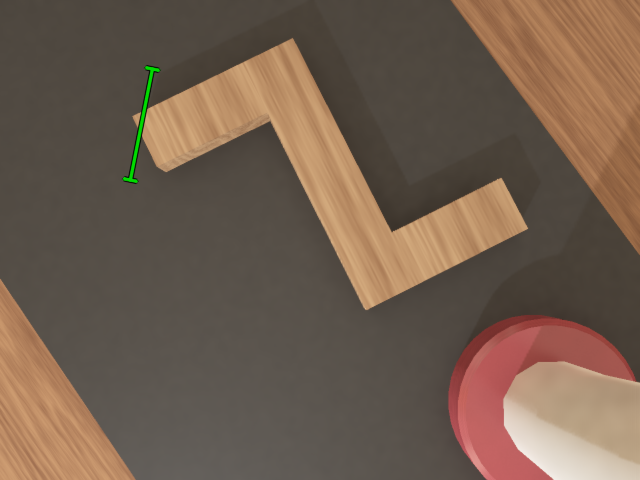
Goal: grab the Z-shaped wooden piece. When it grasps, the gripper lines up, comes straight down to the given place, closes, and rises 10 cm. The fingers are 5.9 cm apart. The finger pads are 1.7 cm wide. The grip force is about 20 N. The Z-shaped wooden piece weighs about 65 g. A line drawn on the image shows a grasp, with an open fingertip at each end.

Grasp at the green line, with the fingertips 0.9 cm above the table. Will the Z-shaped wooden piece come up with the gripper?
No.
